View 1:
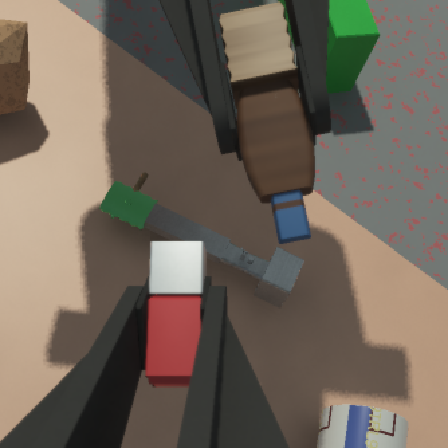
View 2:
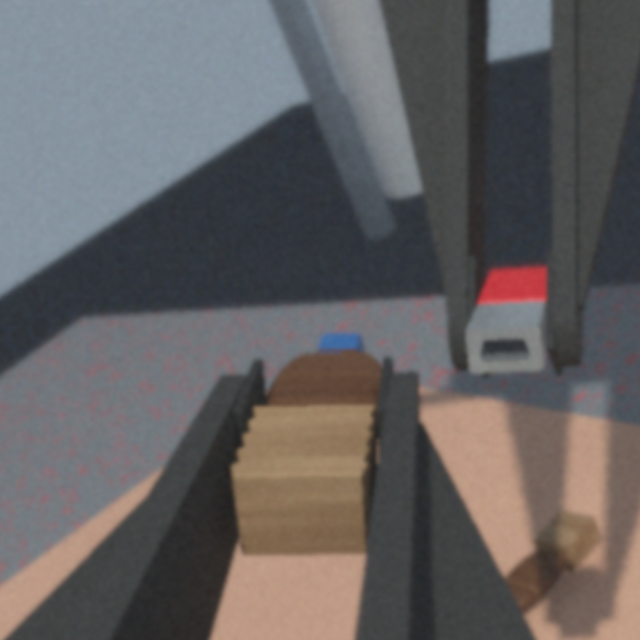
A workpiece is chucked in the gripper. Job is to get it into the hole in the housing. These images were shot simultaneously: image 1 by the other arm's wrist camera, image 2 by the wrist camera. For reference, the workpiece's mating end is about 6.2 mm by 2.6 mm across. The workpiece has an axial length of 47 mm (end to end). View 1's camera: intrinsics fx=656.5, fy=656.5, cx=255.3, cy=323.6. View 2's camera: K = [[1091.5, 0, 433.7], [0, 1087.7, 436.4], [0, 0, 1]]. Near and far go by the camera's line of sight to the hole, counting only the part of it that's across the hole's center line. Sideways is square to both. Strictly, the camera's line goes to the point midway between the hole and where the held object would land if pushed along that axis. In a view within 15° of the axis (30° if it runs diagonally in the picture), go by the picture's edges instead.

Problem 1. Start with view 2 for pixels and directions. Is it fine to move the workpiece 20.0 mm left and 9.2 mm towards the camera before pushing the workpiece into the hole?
No. That move goes the wrong way. Swing the workpiece's back end 8 deg left and 5 deg away from the camera, pivoting on its tip. Twist it 5 deg counterclockwise, as seen from its back end. Shift the workpiece 20.0 mm right and 9.2 mm towards the camera. Then slide it straight in.
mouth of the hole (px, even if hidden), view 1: [178, 247]
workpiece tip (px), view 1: [294, 239]
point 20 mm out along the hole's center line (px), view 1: [181, 151]
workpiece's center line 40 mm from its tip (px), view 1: [258, 53]
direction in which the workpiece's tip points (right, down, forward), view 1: [0.17, 0.96, -0.23]
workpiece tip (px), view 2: [341, 342]
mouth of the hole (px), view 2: [504, 350]
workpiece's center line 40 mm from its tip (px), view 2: [309, 481]
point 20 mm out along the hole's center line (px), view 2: [484, 415]
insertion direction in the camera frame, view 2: [0.17, -0.45, 0.88]
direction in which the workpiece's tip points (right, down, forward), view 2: [0.01, -0.43, 0.90]
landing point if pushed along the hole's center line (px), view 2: [342, 340]
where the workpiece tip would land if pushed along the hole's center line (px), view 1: [294, 242]
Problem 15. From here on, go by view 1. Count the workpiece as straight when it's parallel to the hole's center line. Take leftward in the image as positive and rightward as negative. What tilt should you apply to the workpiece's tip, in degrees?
10°
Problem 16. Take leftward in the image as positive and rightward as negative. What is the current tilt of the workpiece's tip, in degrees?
-10°
